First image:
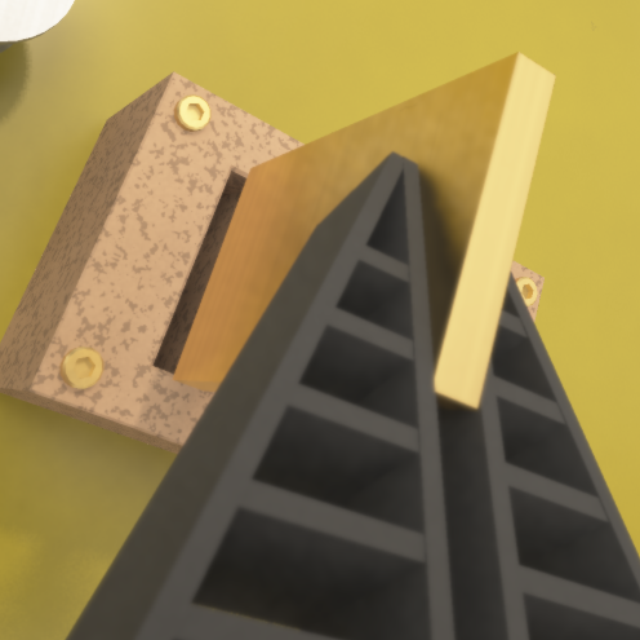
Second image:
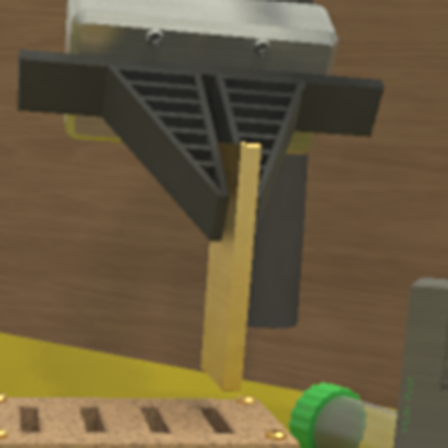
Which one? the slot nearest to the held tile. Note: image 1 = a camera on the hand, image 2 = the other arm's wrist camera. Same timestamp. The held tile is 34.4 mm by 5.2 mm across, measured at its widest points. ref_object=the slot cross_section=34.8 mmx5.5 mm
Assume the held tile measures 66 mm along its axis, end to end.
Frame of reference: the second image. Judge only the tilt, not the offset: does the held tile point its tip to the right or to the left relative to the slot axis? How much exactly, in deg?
Left, 1.3 degrees
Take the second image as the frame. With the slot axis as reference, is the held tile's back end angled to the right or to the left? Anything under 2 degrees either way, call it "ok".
ok
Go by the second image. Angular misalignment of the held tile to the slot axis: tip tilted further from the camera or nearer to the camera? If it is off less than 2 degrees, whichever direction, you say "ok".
ok
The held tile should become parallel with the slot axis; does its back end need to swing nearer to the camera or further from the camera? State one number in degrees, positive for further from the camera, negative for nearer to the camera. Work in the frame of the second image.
-0.7
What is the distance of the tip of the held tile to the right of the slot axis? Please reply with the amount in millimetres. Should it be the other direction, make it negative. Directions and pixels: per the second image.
1
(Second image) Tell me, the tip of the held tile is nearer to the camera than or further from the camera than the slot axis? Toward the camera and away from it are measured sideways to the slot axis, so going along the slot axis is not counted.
Further
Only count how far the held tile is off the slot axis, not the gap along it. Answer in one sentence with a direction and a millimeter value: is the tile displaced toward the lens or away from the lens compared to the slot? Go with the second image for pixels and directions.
It is displaced 2 mm away from the lens.
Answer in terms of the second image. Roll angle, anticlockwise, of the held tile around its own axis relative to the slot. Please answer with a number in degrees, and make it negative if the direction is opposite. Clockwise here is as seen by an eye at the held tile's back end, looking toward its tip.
1.2
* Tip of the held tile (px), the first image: [227, 275]
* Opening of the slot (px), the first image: [209, 269]
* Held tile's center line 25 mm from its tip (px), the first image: [301, 260]
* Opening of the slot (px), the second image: [216, 418]
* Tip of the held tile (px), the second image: [220, 379]
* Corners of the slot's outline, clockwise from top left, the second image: [197, 405], [215, 405], [236, 433], [217, 433]
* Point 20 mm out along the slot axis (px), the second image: [219, 351]
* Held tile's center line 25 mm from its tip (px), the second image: [226, 294]
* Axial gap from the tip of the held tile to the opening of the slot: 11 mm
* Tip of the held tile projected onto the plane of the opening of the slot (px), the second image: [218, 416]
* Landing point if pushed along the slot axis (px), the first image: [199, 280]
